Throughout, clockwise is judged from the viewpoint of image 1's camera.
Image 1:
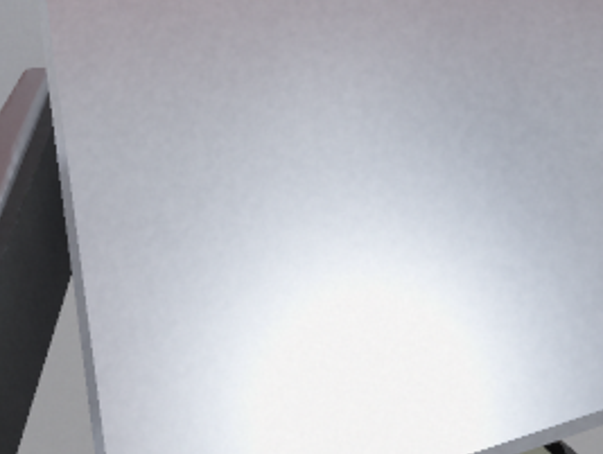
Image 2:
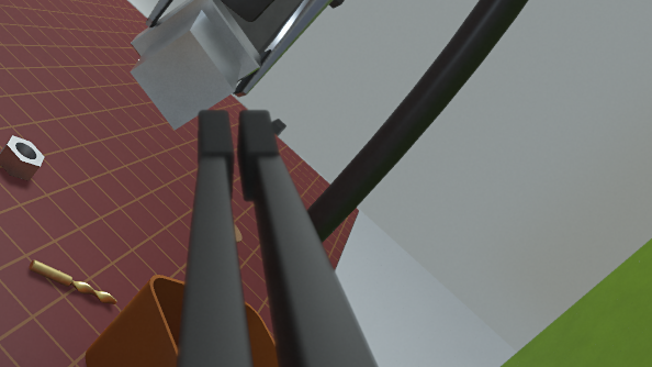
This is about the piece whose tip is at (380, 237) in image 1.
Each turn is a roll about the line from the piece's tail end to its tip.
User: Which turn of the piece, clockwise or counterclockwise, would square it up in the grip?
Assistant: clockwise
